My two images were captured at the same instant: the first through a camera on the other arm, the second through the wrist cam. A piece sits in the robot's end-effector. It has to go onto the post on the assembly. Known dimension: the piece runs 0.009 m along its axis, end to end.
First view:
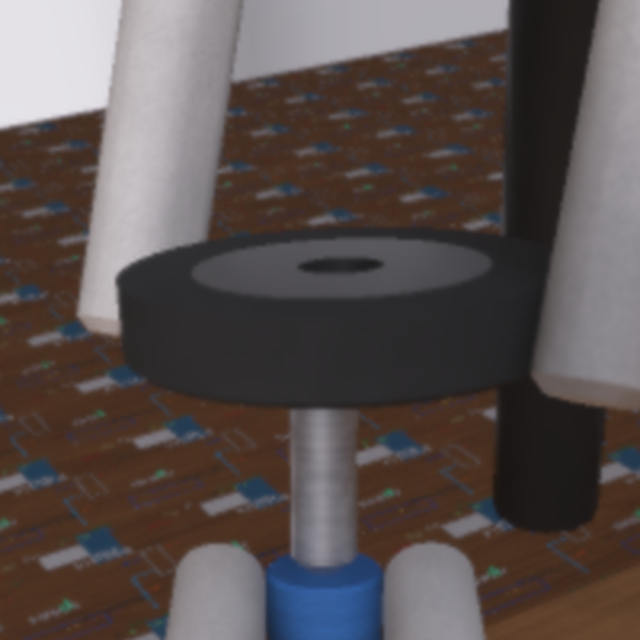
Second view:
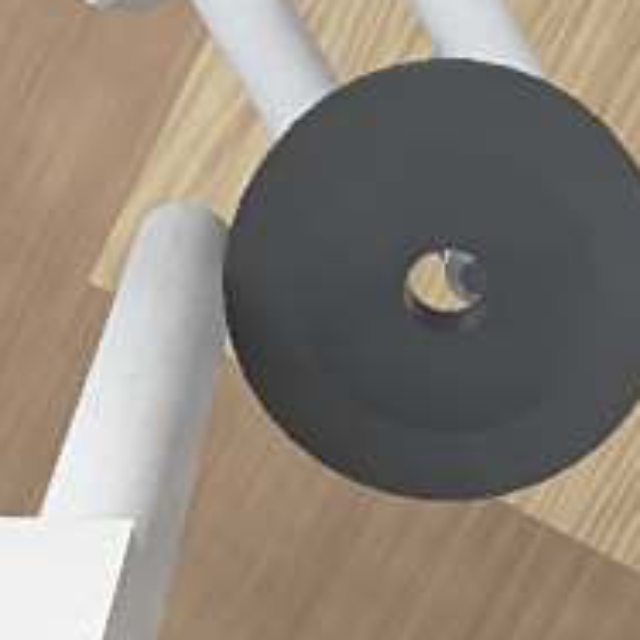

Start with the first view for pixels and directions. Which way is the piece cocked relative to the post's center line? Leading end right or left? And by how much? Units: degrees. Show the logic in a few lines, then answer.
Leading end at (342, 346)
10 mm back along its center line: (340, 257)
If it were straight, that would be at (342, 256)
The difference has a component of 2.3 px left
At about 9.08 px/mm, that's 2.3 / 9.08 = 0.3 mm
Its back end leans asin(0.3 / 10) = 2° that way, so its leading end points right
Final answer: Right, 2°

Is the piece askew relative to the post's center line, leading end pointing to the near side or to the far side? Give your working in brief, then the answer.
If it were straight, the piece would be seen about 78° from end-on
It's seen about 76° from end-on
Its back end leans 78 - 76 = 2° to the near side, so its leading end points to the far side
Final answer: Far side

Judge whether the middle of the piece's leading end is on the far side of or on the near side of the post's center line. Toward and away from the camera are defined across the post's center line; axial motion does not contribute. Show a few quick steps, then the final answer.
The first view: leading end at (342, 346), post at (323, 362)
The second view: leading end at (448, 271), post at (478, 277)
Let g be the gap along the axis, d the offset away from the first view's camera, and s the offset to the right in the first view
s ≈ 2.2 mm
In the first view it looks 1.8 mm out along the axis: 0.97 g + 0.22 d = 1.8
In the second view it looks -0.9 mm out along the axis: 0.31 g + 0.84 d + 0.45 s = -0.9
Solving: g = 2.6 mm, d = -3.2 mm
Final answer: Near side

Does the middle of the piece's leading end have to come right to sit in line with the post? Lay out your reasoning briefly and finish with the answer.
Leading end at (342, 346), post at (323, 362)
Gap along the axis ≈ 2.6 mm
Pushed straight on, it lands at (342, 369)
Its miss has a component of 19.1 px right
Scale that way ≈ 8.68 px/mm
Offset = 19.1 / 8.68 = 2.2 mm
Final answer: No
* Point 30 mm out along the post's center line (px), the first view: (322, 87)
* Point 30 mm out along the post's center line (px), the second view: (482, 371)
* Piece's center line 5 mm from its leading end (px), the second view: (448, 282)
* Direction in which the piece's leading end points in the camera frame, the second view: [0.02, -0.23, 0.97]
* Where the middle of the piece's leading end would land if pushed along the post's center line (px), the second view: (448, 264)
